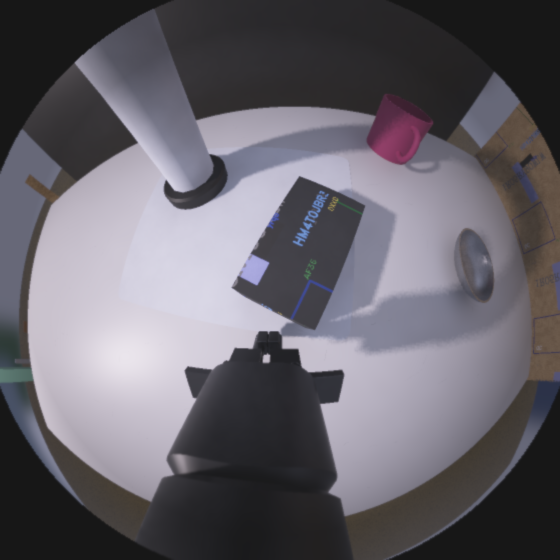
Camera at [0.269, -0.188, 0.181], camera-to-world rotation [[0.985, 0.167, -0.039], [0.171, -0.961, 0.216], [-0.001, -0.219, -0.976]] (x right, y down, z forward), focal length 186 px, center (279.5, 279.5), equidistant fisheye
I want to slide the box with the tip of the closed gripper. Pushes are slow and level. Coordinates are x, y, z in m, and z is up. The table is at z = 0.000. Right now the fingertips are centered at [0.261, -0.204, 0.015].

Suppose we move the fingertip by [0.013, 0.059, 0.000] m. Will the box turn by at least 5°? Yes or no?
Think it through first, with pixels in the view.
The push goes from [268, 337] to [294, 275].
In the view, it goes mostly up.
The center of mass is at [303, 250]. Projected to the push's height, it's at [302, 254].
The push's line passes through the center of mass.
Pushing up, through the center of mass, slides it with almost no turn.
Answer: No

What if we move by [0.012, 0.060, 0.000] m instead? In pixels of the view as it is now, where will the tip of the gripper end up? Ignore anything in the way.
[293, 274]

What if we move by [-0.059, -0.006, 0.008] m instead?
[202, 330]

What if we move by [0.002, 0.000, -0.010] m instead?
[271, 337]

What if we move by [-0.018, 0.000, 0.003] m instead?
[248, 333]

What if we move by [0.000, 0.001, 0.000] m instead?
[268, 336]

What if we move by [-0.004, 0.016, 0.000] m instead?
[268, 319]

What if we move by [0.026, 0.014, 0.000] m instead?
[301, 326]
